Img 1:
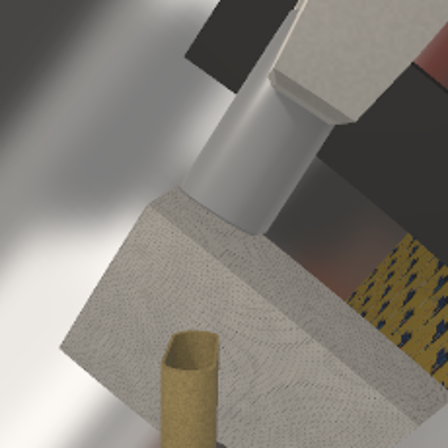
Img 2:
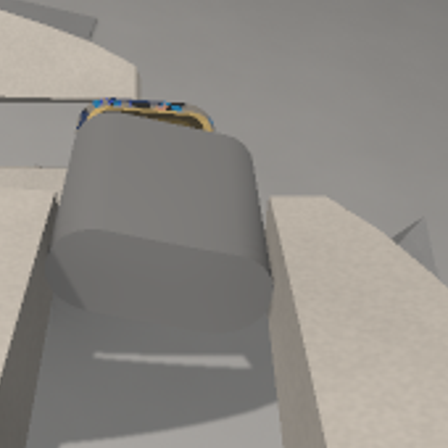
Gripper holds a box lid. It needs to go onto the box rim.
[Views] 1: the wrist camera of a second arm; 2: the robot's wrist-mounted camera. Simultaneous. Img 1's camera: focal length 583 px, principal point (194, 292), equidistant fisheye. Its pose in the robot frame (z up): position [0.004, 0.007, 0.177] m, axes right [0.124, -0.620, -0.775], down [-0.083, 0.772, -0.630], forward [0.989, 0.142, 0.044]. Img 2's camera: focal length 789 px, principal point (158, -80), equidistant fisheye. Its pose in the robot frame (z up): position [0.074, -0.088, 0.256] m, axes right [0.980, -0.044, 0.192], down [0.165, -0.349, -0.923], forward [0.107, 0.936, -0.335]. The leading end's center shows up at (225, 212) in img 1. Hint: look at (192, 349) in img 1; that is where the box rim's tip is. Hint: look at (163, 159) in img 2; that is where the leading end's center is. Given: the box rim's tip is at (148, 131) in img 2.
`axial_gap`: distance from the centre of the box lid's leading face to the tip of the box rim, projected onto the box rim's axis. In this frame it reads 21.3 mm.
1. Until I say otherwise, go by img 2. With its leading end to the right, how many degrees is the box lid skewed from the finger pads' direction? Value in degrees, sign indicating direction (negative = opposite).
0
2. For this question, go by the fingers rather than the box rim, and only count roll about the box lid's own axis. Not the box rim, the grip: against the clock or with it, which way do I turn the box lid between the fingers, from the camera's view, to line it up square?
against
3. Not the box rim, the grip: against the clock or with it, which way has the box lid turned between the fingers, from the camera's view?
with
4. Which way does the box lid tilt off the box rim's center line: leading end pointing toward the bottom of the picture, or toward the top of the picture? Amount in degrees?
Up, 31°
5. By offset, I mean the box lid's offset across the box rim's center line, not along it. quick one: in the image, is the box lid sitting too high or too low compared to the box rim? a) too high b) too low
b
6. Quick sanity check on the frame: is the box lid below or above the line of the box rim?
Below
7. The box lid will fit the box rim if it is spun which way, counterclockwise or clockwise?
counterclockwise
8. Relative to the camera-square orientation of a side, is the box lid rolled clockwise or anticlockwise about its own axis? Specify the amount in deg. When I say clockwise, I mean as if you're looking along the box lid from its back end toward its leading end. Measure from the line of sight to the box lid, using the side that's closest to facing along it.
Clockwise, 12°
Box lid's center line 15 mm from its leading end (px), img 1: (278, 129)
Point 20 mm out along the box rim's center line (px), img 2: (152, 127)
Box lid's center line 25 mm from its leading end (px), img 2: (160, 260)
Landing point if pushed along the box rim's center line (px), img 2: (158, 158)
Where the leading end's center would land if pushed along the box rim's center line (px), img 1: (222, 346)
